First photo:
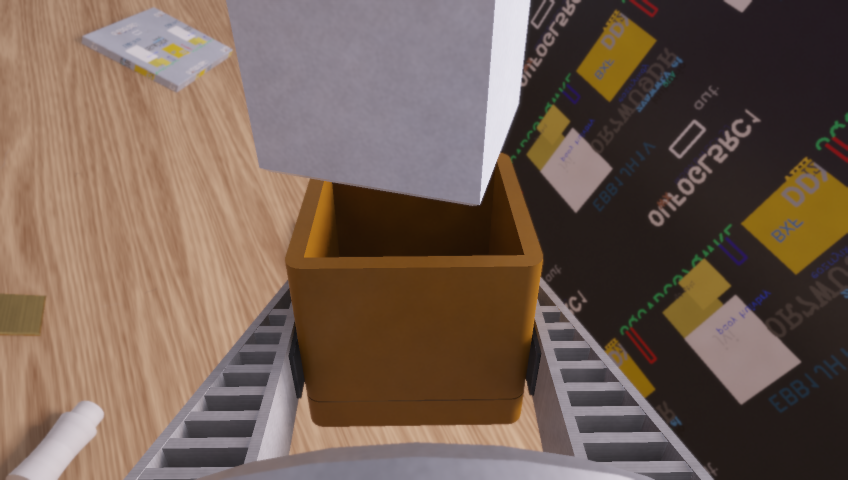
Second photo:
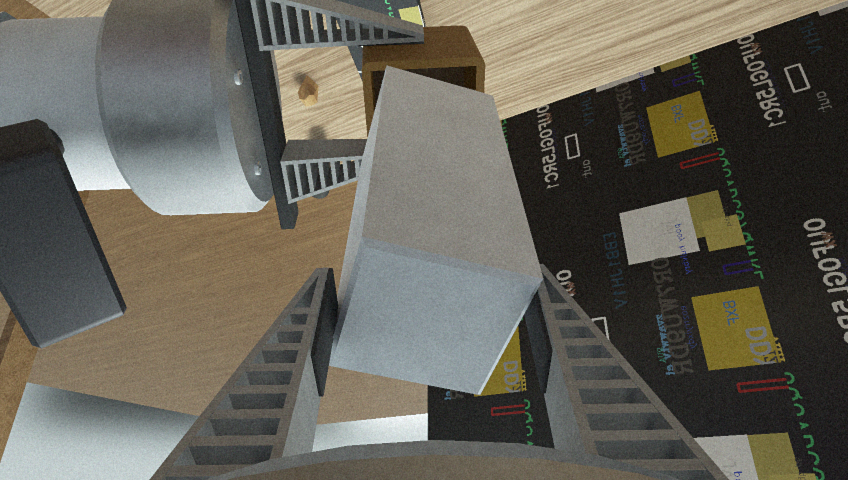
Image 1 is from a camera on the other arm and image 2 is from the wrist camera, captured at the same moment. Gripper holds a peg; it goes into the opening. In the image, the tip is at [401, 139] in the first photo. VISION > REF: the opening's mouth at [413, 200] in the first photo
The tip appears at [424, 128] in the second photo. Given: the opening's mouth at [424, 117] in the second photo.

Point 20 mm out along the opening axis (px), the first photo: [412, 95]
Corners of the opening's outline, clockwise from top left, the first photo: [329, 159], [496, 158], [524, 255], [303, 257]
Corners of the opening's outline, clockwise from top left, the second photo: [370, 71], [476, 65], [473, 159], [377, 165]
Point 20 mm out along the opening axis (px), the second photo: [429, 143]
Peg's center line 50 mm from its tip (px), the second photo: [425, 212]
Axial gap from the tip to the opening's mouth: 13 mm
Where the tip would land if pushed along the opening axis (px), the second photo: [421, 112]
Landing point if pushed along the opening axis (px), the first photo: [402, 203]
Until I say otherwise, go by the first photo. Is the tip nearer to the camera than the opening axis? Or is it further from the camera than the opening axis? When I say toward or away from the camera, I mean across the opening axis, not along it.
Nearer
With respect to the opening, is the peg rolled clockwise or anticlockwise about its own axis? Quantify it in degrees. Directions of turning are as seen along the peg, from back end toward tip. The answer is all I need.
Clockwise, 18 deg
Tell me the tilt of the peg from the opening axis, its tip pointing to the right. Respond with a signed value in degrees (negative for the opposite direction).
0
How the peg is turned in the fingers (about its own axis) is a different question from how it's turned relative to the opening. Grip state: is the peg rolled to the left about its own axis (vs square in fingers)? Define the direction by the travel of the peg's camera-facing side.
Yes
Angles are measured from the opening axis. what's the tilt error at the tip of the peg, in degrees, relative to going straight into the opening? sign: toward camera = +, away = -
-4°
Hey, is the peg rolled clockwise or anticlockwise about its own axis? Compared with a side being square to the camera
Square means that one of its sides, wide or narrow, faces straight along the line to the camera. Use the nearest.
Clockwise
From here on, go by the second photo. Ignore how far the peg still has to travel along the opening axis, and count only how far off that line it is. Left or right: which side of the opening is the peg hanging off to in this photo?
left
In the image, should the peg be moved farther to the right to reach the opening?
Yes
